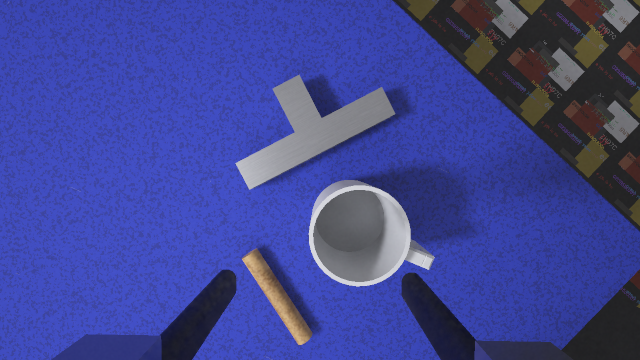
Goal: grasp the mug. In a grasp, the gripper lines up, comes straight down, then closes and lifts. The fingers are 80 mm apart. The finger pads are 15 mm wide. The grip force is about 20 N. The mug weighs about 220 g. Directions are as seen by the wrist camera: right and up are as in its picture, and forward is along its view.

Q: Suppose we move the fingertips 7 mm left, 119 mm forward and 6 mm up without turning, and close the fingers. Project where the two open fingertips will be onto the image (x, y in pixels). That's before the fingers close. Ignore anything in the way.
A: (265, 230) and (357, 232)

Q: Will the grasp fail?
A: No.
